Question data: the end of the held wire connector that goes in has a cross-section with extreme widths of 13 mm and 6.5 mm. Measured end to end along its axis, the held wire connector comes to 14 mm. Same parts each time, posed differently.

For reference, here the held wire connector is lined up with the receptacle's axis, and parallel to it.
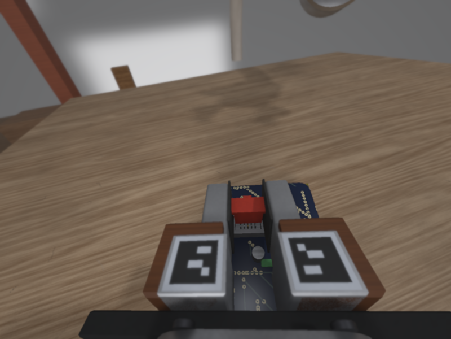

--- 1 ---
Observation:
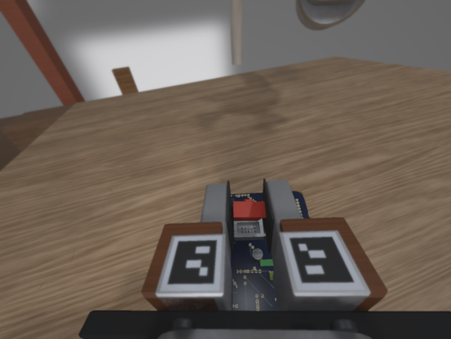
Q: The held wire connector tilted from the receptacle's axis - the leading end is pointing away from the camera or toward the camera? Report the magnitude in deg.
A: away, 13°
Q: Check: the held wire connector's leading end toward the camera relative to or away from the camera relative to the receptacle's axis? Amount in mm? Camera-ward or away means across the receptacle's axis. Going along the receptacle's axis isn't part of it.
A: toward, 1 mm
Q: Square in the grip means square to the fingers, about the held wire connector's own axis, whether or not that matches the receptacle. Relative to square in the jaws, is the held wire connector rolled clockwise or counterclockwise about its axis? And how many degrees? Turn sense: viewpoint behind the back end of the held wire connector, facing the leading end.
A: clockwise, 1°
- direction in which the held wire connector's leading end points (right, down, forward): [-0.06, 0.38, 0.92]

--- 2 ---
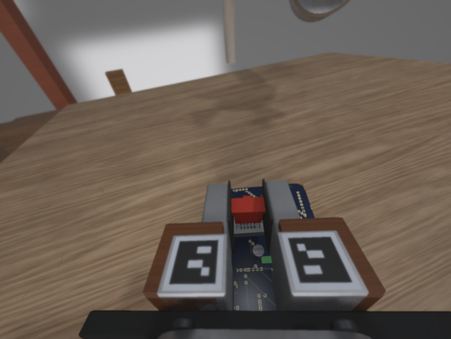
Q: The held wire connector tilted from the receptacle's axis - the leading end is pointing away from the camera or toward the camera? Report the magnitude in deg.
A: 0°
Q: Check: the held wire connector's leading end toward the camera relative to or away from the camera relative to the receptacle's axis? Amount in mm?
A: toward, 2 mm
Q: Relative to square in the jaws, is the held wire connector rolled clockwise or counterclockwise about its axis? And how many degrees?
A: 0°
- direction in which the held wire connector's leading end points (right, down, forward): [0.10, 0.59, 0.80]

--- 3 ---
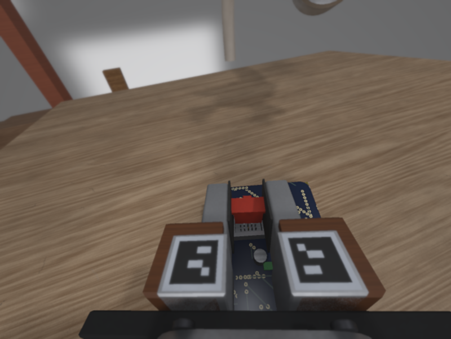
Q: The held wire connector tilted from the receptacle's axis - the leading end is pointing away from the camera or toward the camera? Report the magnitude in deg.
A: 0°
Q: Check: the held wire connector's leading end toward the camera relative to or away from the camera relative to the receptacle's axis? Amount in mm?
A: away, 2 mm
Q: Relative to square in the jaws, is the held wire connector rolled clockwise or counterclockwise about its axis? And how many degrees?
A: 0°
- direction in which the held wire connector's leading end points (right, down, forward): [0.10, 0.59, 0.80]
